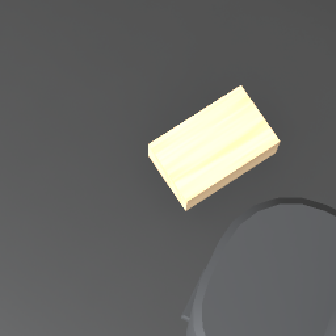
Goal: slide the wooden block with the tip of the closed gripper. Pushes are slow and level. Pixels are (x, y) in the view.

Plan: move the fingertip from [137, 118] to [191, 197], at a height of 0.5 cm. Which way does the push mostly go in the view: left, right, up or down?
down

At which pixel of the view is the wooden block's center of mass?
[213, 148]

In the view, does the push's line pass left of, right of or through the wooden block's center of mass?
Left of it

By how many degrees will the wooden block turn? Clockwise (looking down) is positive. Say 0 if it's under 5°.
-61
